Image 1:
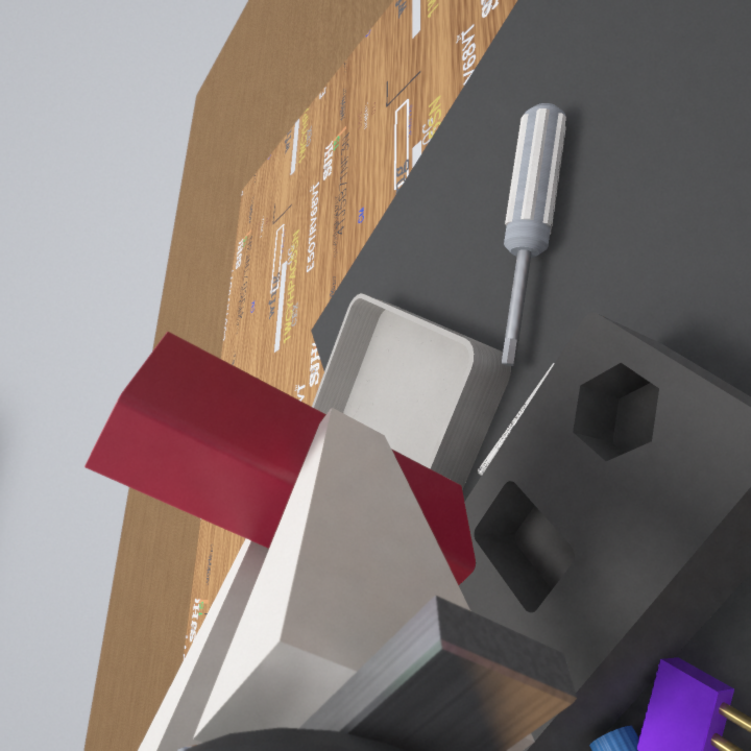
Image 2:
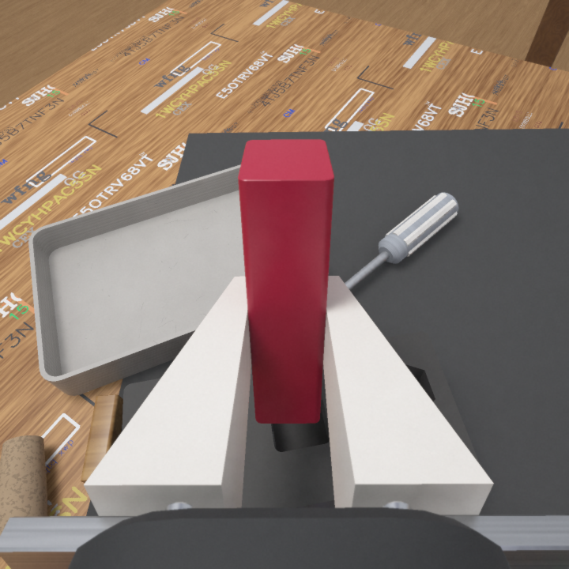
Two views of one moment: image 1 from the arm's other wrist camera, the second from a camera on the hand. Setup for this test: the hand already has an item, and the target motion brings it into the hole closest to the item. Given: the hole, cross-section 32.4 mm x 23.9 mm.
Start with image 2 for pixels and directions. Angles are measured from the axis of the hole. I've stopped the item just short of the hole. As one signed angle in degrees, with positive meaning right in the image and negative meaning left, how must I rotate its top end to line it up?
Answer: -5°

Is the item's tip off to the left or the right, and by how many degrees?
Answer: The left, 5°

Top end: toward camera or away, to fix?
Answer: toward

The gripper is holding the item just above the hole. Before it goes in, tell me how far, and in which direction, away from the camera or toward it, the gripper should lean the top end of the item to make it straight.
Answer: 21 degrees, toward the camera

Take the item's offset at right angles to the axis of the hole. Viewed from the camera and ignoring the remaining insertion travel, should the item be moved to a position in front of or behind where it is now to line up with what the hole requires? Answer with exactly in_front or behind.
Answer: behind

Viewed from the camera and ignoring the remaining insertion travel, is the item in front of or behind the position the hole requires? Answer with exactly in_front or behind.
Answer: in_front

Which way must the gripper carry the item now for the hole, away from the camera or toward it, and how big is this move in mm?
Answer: Away from the camera, 1.2 mm.

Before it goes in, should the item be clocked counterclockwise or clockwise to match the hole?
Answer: counterclockwise

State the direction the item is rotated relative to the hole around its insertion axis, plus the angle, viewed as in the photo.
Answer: clockwise, 9°

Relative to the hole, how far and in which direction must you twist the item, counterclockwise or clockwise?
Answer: Twist it 9° counterclockwise.

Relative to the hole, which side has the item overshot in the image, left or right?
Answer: Left
